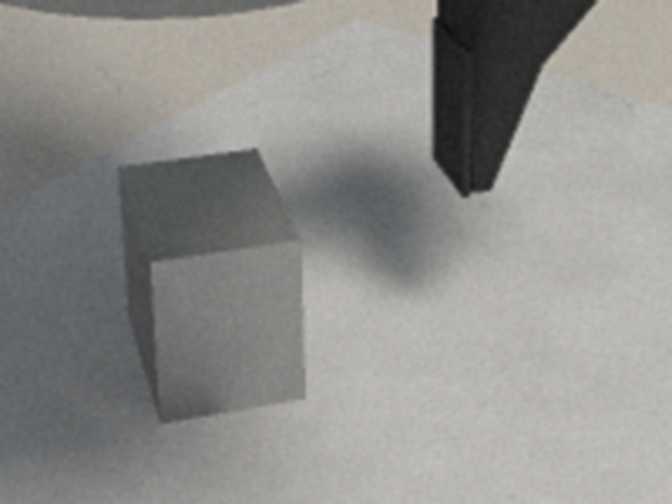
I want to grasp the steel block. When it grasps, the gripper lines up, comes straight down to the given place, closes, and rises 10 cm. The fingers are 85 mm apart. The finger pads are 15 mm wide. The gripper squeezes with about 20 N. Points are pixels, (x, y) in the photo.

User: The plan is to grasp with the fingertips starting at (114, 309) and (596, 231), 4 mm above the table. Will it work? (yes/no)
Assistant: no
